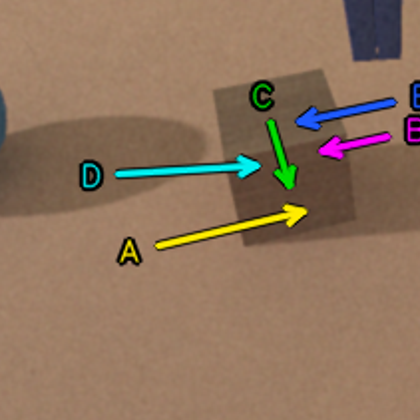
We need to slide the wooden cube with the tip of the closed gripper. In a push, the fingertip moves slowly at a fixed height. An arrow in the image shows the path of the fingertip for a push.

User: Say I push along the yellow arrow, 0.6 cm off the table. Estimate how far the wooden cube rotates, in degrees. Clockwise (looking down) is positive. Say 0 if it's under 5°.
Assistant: -54
